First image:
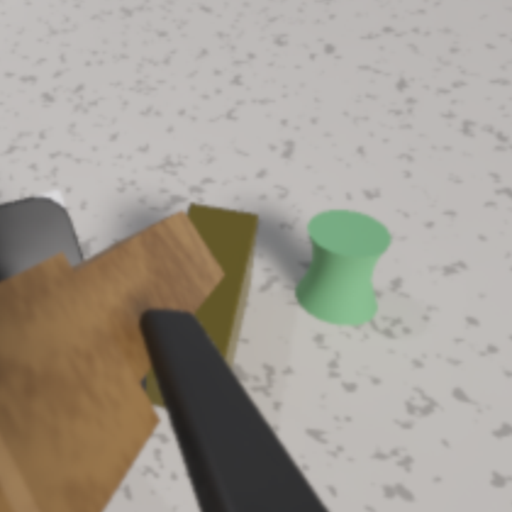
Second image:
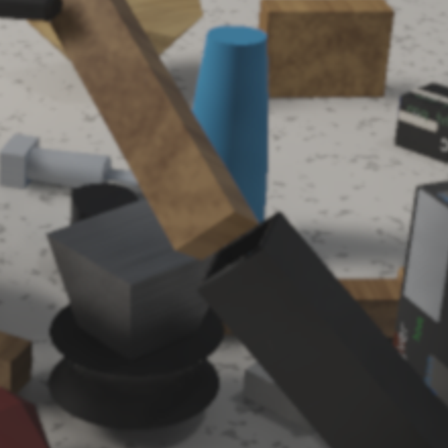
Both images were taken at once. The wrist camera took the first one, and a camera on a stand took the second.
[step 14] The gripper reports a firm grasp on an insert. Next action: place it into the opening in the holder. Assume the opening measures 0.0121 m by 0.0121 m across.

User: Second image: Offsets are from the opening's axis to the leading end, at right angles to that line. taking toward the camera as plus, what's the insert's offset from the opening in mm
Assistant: +19.9 mm

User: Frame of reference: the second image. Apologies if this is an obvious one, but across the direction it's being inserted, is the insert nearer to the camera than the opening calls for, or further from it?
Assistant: nearer

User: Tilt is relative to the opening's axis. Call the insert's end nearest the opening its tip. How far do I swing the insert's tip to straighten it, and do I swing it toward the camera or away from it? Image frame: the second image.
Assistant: 31°, away from the camera

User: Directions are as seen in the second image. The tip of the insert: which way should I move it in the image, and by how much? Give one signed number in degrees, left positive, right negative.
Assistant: -10°

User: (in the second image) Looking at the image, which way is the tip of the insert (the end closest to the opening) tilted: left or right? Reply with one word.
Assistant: left

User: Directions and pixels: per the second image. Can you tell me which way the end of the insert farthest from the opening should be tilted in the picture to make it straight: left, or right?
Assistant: Left
